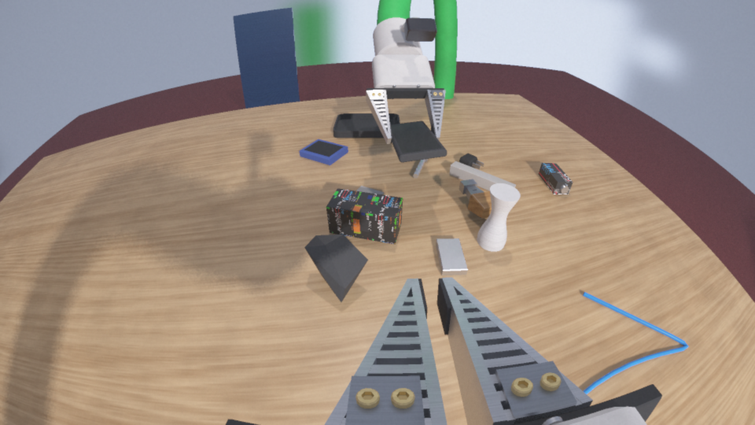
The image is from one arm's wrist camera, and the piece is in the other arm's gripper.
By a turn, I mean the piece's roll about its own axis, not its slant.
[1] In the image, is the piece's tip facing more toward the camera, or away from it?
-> toward
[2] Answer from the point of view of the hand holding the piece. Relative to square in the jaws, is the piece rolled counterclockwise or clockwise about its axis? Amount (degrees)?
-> 7° clockwise
